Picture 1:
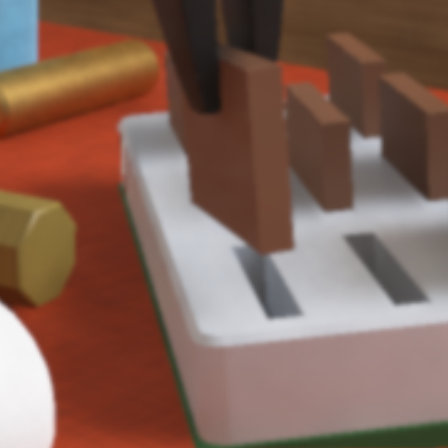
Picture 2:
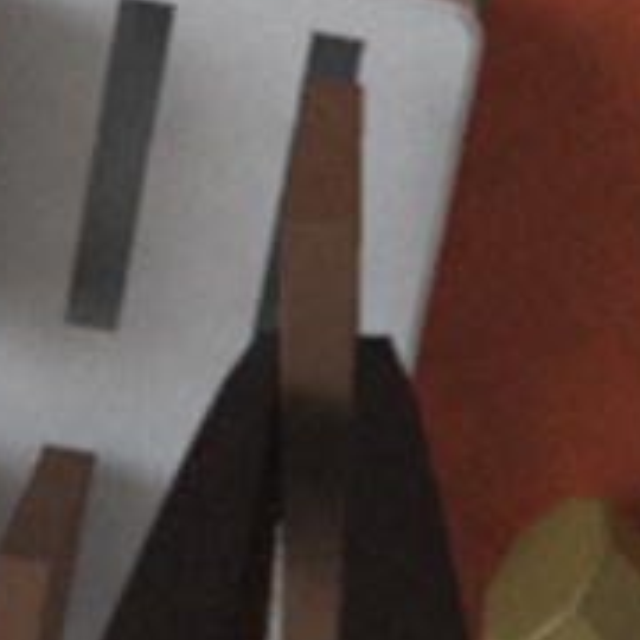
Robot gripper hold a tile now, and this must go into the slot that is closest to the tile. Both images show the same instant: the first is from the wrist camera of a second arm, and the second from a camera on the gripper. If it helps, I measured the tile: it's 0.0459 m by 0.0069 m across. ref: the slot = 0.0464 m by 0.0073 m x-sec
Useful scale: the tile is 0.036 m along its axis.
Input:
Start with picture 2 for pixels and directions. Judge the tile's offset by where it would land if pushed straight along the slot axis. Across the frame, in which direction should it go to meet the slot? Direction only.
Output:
left
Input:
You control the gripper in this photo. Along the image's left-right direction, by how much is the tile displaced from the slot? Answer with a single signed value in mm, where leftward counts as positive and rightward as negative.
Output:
-4.5 mm
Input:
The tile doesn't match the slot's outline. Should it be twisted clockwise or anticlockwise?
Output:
clockwise
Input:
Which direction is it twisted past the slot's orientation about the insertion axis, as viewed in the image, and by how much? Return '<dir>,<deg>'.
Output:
counterclockwise,10
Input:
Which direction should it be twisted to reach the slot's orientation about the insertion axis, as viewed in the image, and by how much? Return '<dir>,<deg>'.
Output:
clockwise,10
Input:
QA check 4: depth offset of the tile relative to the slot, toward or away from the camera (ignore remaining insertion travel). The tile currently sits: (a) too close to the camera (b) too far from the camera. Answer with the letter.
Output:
b
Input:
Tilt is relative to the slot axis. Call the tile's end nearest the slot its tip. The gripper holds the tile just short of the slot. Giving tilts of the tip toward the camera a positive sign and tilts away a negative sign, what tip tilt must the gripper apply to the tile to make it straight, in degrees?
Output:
-2°
